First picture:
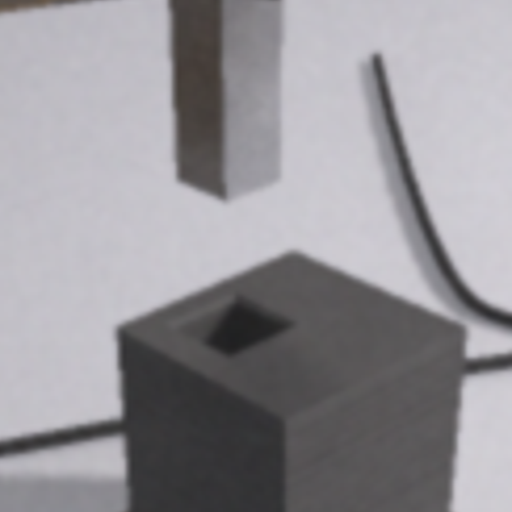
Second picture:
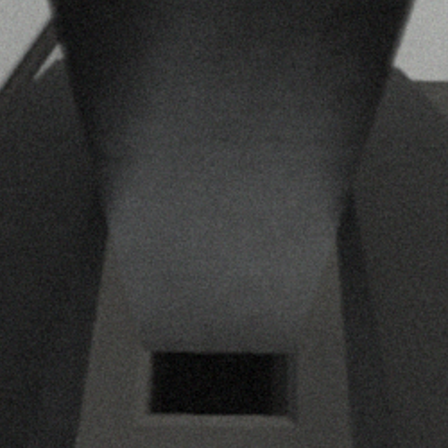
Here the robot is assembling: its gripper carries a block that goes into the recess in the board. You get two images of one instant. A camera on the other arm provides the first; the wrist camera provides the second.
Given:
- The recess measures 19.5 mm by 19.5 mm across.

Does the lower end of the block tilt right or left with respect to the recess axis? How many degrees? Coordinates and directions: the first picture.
0.0°

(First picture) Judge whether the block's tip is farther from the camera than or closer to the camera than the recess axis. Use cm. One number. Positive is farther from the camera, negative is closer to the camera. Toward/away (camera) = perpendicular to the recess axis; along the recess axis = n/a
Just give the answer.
0.0
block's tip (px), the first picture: (228, 181)
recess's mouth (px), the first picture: (232, 323)
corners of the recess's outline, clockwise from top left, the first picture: (173, 323), (234, 296), (291, 324), (229, 353)
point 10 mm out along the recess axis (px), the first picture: (231, 285)
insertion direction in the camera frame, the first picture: [0.04, 0.81, 0.59]
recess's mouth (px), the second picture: (219, 331)
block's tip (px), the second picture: (221, 269)
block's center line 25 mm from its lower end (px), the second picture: (224, 200)
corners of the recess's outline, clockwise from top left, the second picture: (156, 255), (287, 257), (288, 415), (143, 413)
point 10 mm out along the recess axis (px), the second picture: (219, 315)
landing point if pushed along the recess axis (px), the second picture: (219, 334)
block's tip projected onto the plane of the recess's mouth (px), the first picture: (231, 324)

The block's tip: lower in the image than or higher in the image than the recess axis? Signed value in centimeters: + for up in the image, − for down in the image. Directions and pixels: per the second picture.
0.0
